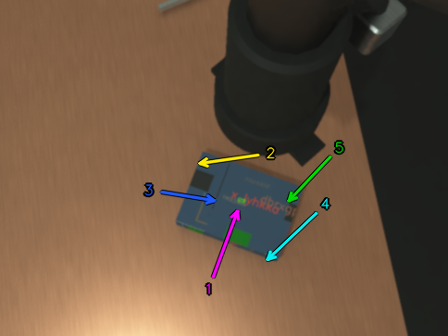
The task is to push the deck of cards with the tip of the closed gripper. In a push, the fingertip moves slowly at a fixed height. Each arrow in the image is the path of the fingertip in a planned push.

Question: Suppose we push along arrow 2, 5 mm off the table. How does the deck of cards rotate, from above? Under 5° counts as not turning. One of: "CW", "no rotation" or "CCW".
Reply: CCW
